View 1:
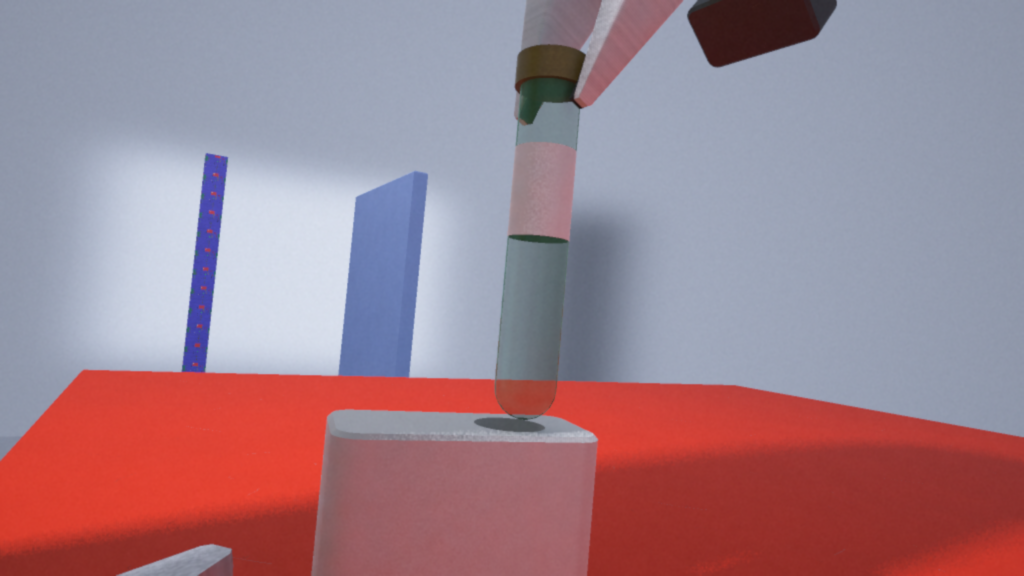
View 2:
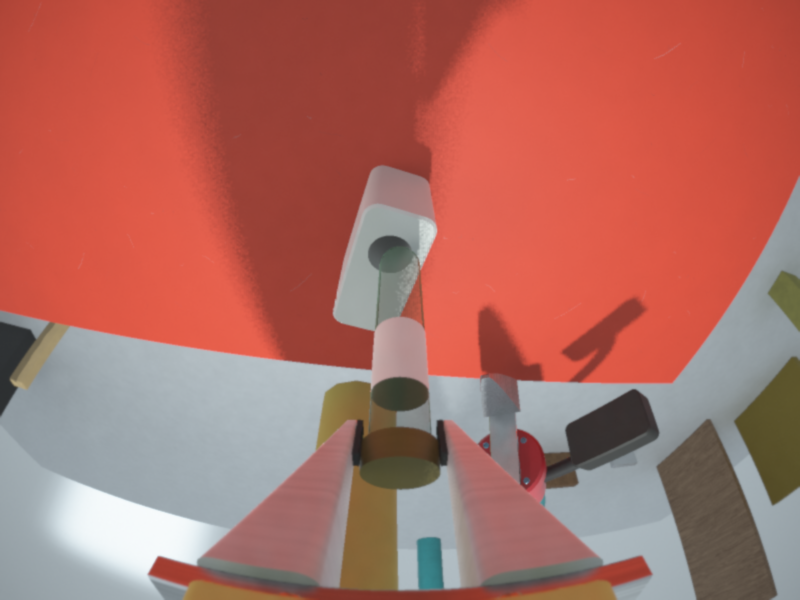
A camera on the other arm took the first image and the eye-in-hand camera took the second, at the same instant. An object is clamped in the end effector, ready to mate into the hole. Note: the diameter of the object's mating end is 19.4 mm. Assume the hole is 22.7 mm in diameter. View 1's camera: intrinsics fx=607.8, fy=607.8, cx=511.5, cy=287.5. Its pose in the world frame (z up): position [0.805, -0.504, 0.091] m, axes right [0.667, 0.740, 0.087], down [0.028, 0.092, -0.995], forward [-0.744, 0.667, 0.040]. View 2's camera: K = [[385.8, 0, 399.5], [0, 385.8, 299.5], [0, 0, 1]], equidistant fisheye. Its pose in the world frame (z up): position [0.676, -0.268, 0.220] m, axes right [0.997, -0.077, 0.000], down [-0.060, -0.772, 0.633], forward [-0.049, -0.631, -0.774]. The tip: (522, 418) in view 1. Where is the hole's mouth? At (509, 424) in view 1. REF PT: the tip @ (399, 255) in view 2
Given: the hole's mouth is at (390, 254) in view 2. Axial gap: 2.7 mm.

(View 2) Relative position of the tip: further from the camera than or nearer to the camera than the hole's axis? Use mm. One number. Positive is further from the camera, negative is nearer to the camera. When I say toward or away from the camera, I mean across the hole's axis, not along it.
-1.2
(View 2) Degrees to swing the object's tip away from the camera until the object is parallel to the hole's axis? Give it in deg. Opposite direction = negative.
0
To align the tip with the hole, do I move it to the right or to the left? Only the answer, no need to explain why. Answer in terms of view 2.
Left
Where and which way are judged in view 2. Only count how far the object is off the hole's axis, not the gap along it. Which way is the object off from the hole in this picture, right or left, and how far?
Right, 4.9 mm
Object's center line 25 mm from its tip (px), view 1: (529, 338)
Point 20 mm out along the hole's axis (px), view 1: (515, 361)
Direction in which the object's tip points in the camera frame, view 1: [-0.09, 1.00, -0.04]
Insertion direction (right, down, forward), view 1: [-0.09, 1.00, -0.04]
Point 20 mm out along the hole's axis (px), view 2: (389, 278)
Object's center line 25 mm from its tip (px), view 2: (399, 286)
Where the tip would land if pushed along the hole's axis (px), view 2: (399, 252)
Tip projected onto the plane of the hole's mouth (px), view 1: (522, 427)
